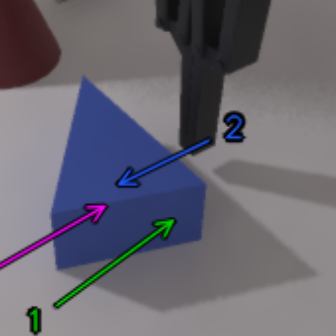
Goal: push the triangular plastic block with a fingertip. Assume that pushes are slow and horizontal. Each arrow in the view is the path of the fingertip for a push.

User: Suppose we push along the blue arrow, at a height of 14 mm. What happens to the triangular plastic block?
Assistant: It slides along with almost no turn.
